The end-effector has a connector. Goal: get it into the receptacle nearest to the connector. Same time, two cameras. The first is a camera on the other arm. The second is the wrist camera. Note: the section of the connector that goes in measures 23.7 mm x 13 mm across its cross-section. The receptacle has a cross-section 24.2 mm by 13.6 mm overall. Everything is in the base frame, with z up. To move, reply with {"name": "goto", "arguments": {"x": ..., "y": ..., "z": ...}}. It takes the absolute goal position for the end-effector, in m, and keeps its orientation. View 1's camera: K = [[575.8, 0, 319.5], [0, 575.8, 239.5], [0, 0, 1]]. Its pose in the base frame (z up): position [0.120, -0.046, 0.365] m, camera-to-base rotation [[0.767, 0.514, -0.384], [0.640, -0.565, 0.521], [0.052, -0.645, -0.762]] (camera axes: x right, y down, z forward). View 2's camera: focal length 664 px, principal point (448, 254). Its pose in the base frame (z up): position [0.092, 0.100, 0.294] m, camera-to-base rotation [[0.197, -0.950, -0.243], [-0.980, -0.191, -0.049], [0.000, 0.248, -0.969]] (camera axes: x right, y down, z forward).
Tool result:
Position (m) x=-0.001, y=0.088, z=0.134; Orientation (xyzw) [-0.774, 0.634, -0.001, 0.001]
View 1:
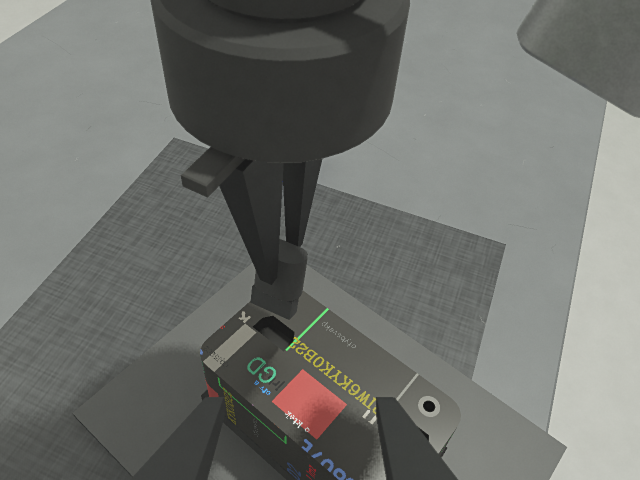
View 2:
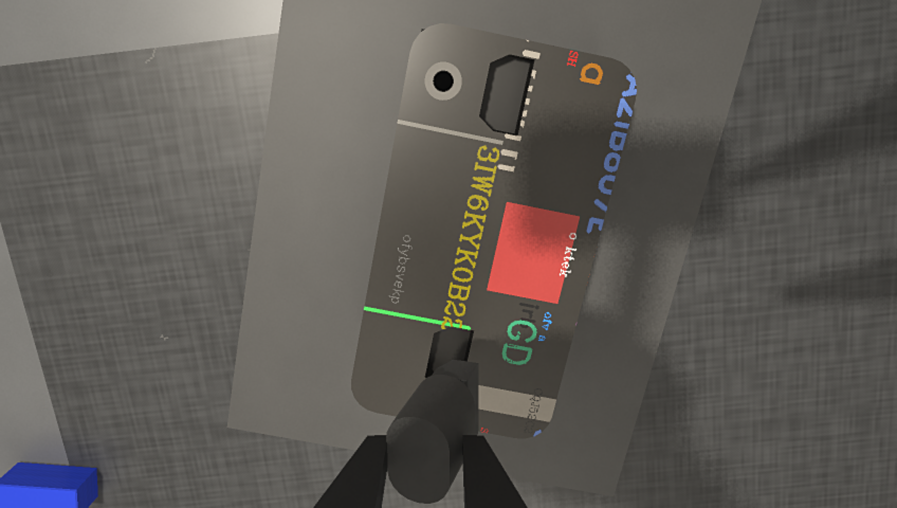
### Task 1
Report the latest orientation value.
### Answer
[-0.774, 0.634, -0.001, 0.001]
